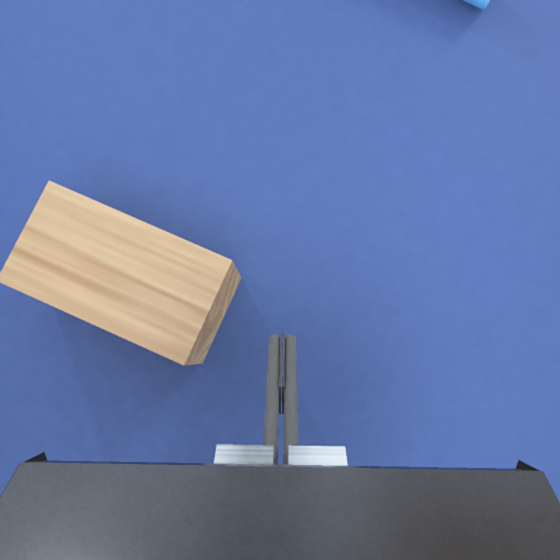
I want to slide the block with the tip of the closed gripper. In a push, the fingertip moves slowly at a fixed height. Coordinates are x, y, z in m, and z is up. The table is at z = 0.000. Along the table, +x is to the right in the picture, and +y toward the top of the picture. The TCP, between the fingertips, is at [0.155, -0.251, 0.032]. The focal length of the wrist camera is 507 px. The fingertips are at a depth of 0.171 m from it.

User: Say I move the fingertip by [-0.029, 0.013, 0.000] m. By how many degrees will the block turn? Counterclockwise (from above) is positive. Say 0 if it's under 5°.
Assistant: 0

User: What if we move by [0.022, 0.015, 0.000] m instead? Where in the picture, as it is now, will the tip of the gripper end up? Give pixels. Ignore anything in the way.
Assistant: [347, 301]
